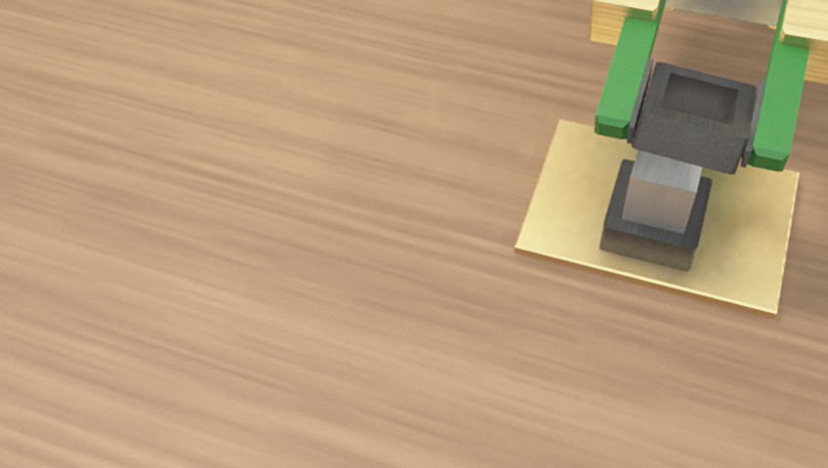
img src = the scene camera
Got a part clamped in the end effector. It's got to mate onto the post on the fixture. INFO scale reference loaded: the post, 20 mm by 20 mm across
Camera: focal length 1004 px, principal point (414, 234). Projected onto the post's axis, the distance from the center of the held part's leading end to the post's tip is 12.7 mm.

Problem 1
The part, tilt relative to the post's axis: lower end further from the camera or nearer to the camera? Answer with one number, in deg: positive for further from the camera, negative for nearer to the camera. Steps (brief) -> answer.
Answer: Lower end at (688, 134)
10 mm back along its center line: (697, 106)
If it were straight, that would be at (694, 111)
The difference has a component of 6.2 px further from the camera
At about 2.48 px/mm, that's 6.2 / 2.48 = 2.5 mm
Its top leans asin(2.5 / 10) = 14° that way, so its lower end points nearer to the camera
Final answer: -14
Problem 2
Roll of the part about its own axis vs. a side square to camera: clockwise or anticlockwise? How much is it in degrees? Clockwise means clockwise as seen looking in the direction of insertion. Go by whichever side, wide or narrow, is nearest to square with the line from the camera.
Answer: anticlockwise, 3 deg
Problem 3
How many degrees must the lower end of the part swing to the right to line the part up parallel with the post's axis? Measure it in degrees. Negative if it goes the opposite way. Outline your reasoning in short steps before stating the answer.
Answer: Lower end at (688, 134)
10 mm back along its center line: (697, 106)
If it were straight, that would be at (694, 111)
The difference has a component of 1.8 px to the right
At about 3.55 px/mm, that's 1.8 / 3.55 = 0.5 mm
Its top leans asin(0.5 / 10) = 3° that way, so its lower end points to the left
Final answer: 3
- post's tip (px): (669, 160)
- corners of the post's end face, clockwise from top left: (643, 130), (707, 144), (696, 192), (630, 177)
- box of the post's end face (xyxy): [630, 130, 707, 192]
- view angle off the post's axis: 42 deg
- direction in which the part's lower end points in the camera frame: [-0.10, 0.75, 0.65]
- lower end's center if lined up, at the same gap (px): (676, 132)
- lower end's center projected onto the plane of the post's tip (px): (680, 162)
